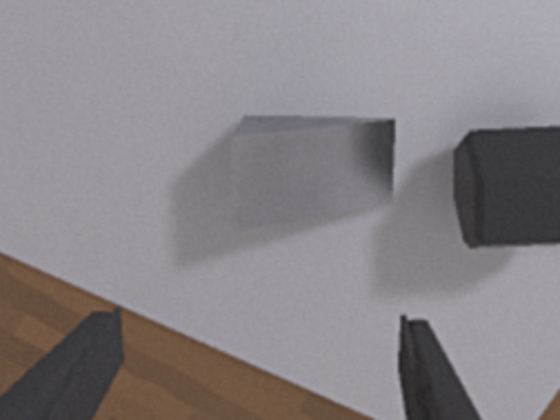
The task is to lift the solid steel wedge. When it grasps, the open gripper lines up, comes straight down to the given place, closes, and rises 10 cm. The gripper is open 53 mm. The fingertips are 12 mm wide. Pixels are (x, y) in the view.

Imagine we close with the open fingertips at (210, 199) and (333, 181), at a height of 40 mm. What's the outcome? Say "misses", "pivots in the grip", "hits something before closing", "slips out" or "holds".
misses
